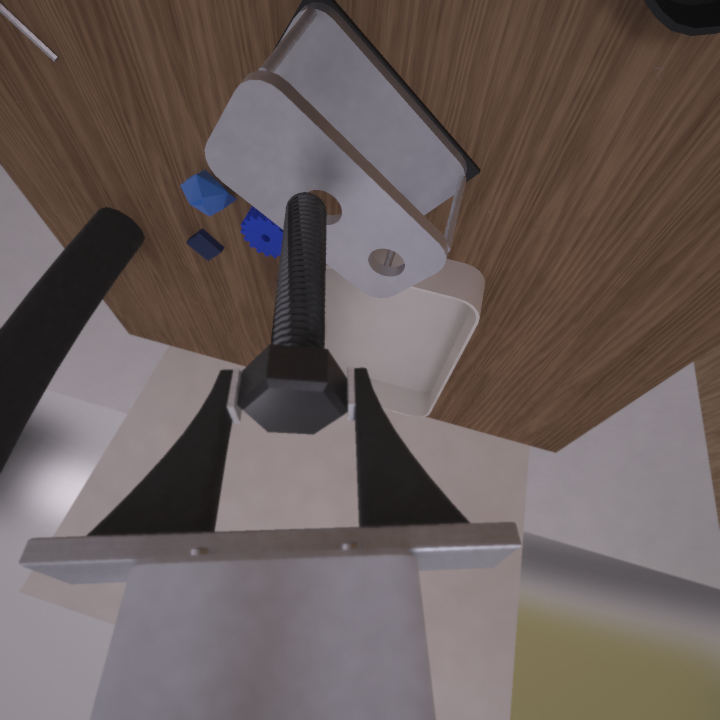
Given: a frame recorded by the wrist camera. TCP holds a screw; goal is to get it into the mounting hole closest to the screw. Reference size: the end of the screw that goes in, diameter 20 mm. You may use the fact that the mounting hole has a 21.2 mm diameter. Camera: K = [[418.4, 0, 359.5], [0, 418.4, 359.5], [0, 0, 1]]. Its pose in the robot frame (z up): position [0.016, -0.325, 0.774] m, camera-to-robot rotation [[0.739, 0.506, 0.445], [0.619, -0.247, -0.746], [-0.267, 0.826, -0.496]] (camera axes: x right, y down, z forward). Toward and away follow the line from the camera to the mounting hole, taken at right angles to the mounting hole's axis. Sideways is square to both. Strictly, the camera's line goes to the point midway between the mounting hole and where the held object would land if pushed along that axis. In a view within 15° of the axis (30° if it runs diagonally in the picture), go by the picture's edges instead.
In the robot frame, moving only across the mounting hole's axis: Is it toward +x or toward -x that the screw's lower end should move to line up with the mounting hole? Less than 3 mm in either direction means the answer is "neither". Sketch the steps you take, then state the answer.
Move to the right ≈ 6.4 mm, along [0.97, 0.24, 0.00]
Move away from the viewer ≈ 3.7 mm, along [0.24, -0.97, 0.00]
x: 6.4 × 0.97 + 3.7 × 0.24 = 7.1 mm
Answer: +x

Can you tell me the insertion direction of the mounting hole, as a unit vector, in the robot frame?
[0.00, 0.00, -1.00]

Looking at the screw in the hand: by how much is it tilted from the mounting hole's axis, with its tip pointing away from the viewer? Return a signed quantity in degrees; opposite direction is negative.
14

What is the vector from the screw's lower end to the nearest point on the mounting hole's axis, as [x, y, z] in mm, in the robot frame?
[7.2, -2.1, 0.0]

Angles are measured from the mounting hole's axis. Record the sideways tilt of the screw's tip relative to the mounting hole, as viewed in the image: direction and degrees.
Left, 13°

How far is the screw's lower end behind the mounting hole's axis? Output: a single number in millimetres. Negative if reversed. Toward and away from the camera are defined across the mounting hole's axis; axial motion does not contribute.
-3.7

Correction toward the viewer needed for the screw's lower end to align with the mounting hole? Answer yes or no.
No

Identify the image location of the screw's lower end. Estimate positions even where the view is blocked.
[306, 209]

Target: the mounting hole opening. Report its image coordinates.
[322, 208]

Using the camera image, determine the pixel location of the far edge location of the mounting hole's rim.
[315, 221]

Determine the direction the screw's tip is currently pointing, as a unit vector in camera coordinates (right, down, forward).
[-0.04, -0.79, 0.61]

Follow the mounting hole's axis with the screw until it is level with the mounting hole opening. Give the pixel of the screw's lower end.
[313, 196]

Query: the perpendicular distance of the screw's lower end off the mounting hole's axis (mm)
7.4
